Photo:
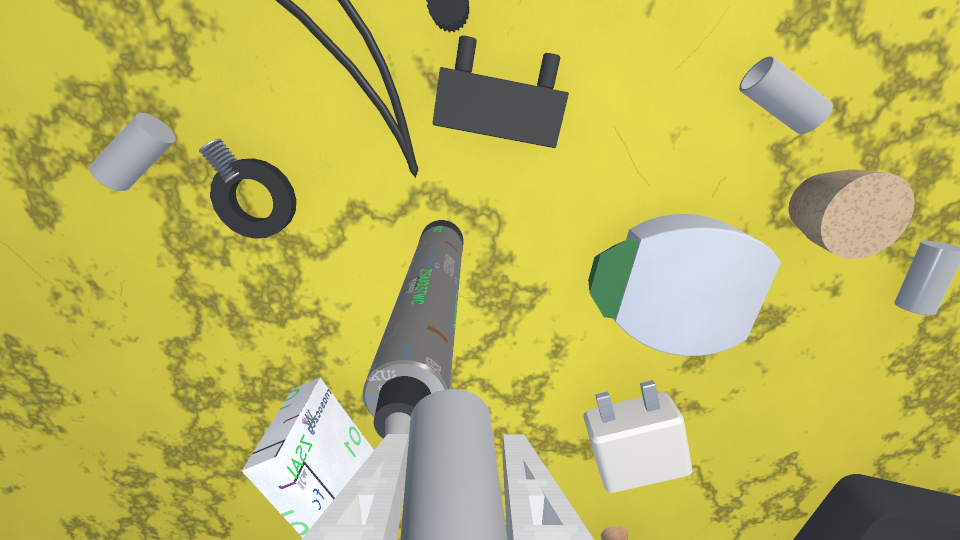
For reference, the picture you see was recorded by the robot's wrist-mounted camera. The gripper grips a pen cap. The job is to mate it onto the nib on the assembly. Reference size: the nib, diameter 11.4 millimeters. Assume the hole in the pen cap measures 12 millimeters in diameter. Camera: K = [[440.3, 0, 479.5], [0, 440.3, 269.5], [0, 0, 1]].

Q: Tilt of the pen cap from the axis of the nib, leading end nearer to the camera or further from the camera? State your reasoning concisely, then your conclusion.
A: Leading end at (450, 419)
20 mm back along its center line: (453, 526)
If it were straight, that would be at (442, 519)
The difference has a component of 6.0 px further from the camera
At about 5.22 px/mm, that's 6.0 / 5.22 = 1.1 mm
Its back end leans asin(1.1 / 20) = 3° that way, so its leading end points nearer to the camera
Answer: Nearer
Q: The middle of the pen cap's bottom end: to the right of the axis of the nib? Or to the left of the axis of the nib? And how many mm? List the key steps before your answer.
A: Leading end at (450, 419), nib at (395, 443)
Gap along the axis ≈ 0.8 mm
Pushed straight on, it lands at (450, 415)
Its miss has a component of 50.7 px to the right
Scale that way ≈ 5.47 px/mm
Offset = 50.7 / 5.47 = 9.3 mm
Answer: 9.3 mm right
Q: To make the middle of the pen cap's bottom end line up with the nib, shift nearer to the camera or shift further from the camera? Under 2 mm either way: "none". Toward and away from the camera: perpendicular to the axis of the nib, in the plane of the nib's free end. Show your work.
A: Leading end at (450, 419), nib at (395, 443)
Gap along the axis ≈ 0.8 mm
Pushed straight on, it lands at (450, 415)
Its miss has a component of 34.8 px nearer to the camera
Scale that way ≈ 4.31 px/mm
Offset = 34.8 / 4.31 = 8.1 mm
Answer: Further
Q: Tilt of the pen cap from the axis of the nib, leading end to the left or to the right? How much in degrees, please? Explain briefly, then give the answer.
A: Leading end at (450, 419)
20 mm back along its center line: (453, 526)
If it were straight, that would be at (442, 519)
The difference has a component of 12.2 px to the right
At about 7.25 px/mm, that's 12.2 / 7.25 = 1.7 mm
Its back end leans asin(1.7 / 20) = 5° that way, so its leading end points to the left
Answer: 5° left
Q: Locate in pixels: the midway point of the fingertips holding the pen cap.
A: (456, 444)
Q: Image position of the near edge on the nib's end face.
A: (396, 436)
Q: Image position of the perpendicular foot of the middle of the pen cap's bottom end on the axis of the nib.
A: (394, 447)
